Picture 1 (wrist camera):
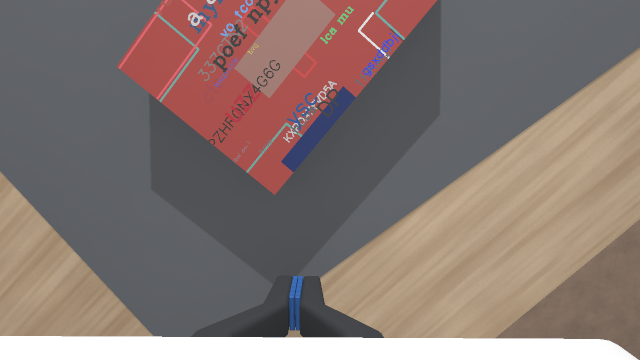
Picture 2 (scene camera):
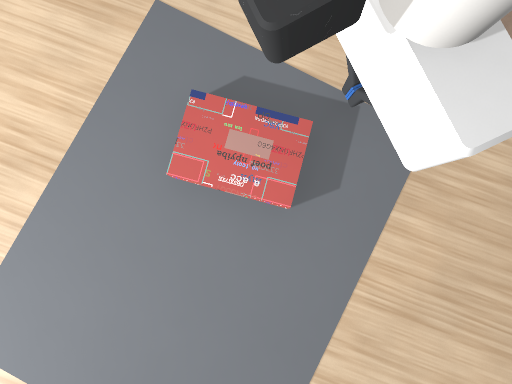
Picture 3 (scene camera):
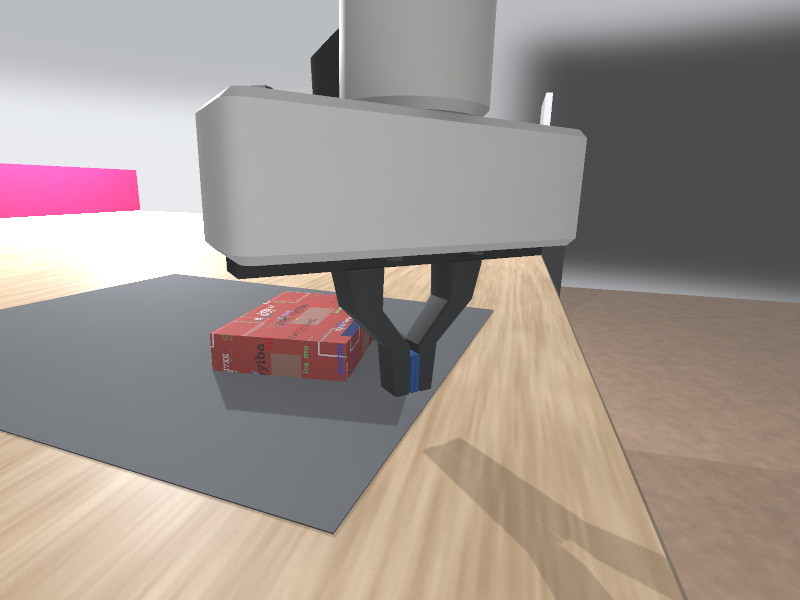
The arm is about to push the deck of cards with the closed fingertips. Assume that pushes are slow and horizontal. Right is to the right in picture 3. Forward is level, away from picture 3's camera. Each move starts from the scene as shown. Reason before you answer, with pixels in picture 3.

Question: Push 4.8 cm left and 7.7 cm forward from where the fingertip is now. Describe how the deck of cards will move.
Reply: Center of mass: (310, 328)
Path: (405, 386) to (318, 327)
Looking along the push, its line passes 0.2 cm right of the center of mass.
The fingertip meets that side 50° from head-on, so it slides along it, and the force ends up left of the center of mass.
That turns it clockwise.
Answer: It slides, and turns clockwise by about 5° (seen from above).

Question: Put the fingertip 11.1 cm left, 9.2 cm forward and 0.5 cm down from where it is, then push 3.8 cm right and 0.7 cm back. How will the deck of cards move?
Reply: Center of mass: (310, 328)
Path: (216, 324) to (278, 329)
The line of the push goes through the center of mass.
That leaves almost no lever to turn it.
Answer: It slides along with almost no turn.

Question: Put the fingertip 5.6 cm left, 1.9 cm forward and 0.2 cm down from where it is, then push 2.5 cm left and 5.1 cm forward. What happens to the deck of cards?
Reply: Center of mass: (310, 328)
Path: (277, 369) to (255, 332)
Looking along the push, its line passes 3.0 cm left of the center of mass.
Pushing on the left turns it clockwise.
Answer: It slides, and turns clockwise by about 30° (seen from above).
